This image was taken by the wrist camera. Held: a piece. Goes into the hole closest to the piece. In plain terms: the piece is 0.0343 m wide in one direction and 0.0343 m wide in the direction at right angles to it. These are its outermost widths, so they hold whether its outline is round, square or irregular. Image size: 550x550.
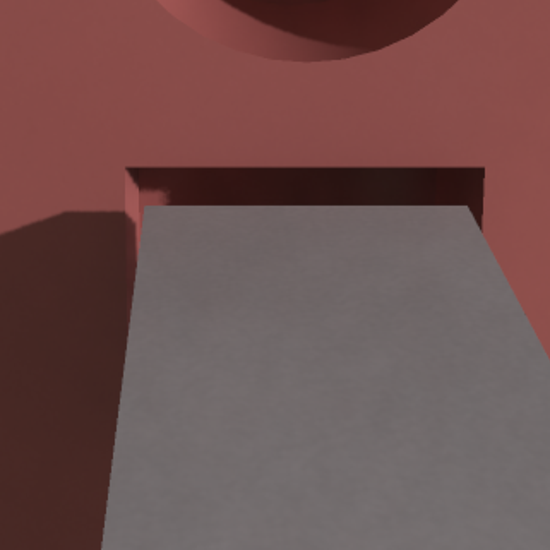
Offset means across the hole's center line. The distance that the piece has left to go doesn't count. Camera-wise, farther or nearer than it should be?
Nearer

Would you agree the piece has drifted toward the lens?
Yes

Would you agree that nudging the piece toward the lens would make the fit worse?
Yes
